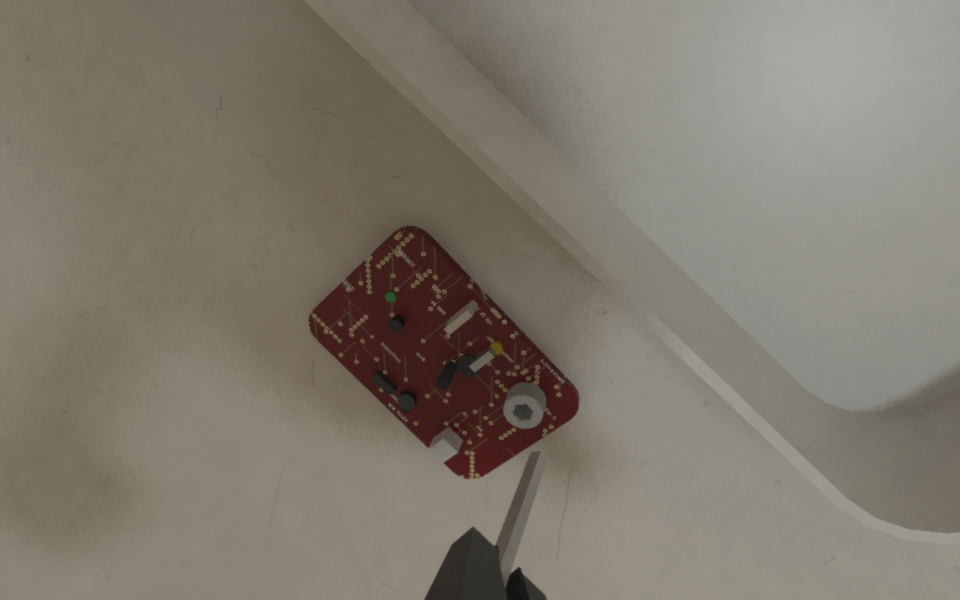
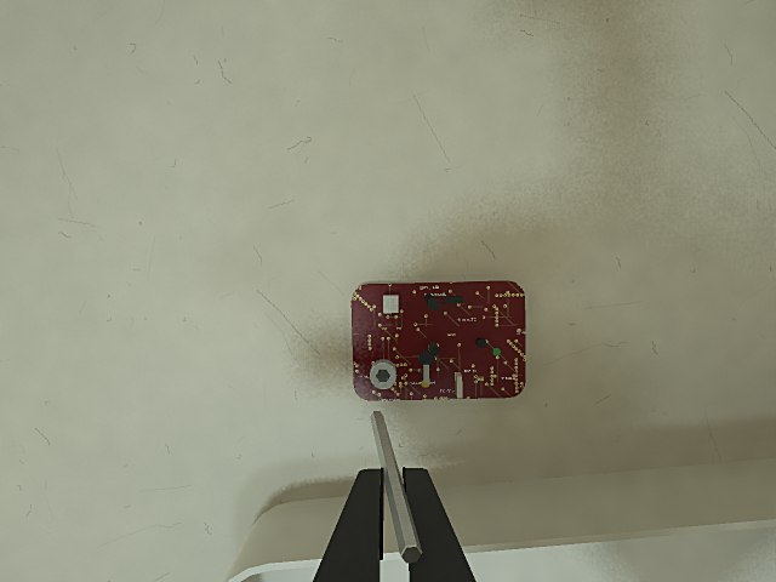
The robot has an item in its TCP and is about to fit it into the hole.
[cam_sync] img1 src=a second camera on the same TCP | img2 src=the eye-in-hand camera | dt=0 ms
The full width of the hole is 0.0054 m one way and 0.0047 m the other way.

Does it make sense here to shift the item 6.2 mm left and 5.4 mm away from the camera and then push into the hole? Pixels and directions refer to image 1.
Not yet. Swing the item's rear end 4° right and 8° away from the camera, pivoting on its tip. Then make that move, and guide it straight in.
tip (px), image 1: (537, 458)
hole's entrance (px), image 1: (522, 412)
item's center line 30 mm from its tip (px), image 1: (509, 540)
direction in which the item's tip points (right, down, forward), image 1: [0.25, -0.27, 0.93]
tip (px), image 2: (376, 416)
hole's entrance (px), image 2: (383, 376)
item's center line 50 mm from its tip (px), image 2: (396, 496)
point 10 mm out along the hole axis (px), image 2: (382, 383)
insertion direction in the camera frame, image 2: [0.01, -0.08, 1.00]
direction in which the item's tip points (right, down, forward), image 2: [-0.12, -0.15, 0.98]
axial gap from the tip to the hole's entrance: 23.0 mm
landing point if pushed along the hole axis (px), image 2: (378, 396)
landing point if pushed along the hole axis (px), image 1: (550, 402)
